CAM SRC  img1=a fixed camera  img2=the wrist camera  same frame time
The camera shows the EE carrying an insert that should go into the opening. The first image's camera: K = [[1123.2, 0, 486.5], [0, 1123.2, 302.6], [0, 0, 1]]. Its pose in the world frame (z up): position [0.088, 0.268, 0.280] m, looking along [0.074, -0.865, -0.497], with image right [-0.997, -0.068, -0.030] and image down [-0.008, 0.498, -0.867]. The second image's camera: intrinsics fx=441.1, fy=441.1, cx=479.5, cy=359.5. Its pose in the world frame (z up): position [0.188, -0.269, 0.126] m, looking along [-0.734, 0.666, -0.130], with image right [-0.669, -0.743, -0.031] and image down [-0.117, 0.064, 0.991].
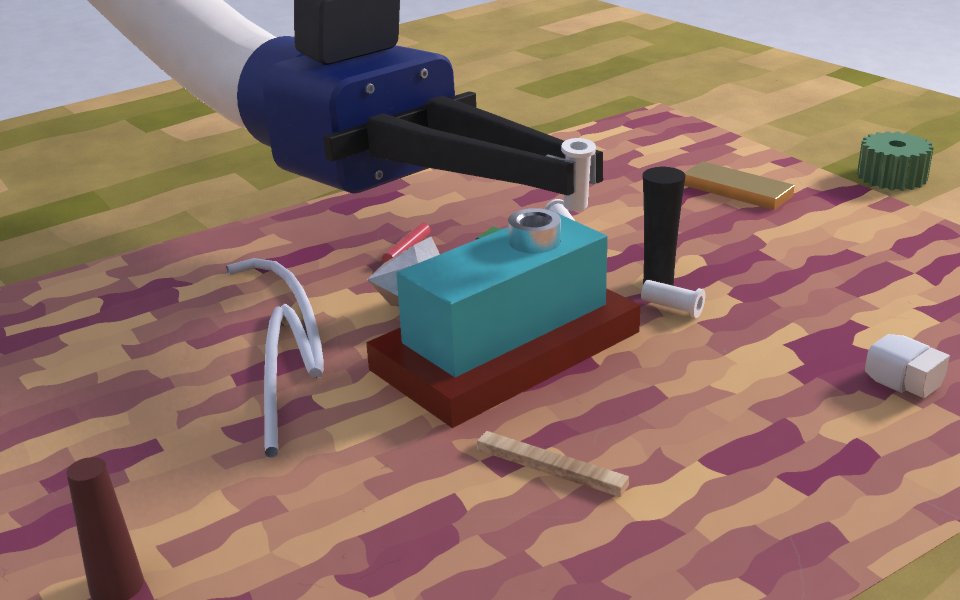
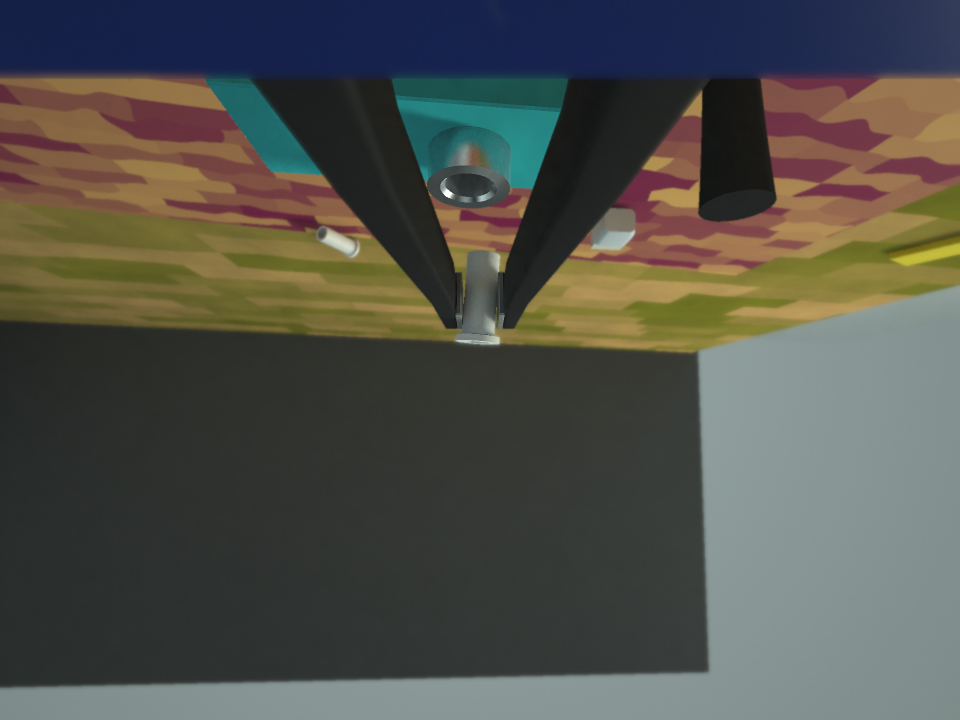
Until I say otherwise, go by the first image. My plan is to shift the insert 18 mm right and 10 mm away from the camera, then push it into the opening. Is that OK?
No. That move goes the wrong way. Swing the insert's back end 2° left and 5° away from the camera, pivoting on its tip. Move the insert 18 mm left and 10 mm away from the camera. Then push it straight in.
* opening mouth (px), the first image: [534, 219]
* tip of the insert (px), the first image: [575, 204]
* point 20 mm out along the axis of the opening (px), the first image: [534, 178]
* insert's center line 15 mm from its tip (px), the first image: [577, 174]
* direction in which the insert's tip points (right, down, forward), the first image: [0.00, 0.82, 0.58]
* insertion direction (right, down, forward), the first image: [0.03, 0.87, 0.50]
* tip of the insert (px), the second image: [483, 255]
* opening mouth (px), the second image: [468, 188]
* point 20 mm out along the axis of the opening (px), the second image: [466, 256]
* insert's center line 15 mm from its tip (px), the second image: [480, 301]
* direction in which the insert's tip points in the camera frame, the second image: [0.07, -1.00, 0.04]
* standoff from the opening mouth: 12 mm
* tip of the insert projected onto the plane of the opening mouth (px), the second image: [484, 220]
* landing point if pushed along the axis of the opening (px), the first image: [575, 229]

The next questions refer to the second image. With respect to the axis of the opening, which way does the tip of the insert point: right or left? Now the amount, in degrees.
right, 2°

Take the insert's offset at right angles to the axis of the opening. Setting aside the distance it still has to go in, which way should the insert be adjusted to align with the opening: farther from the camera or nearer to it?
Nearer

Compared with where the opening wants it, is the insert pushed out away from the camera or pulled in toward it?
Pushed out
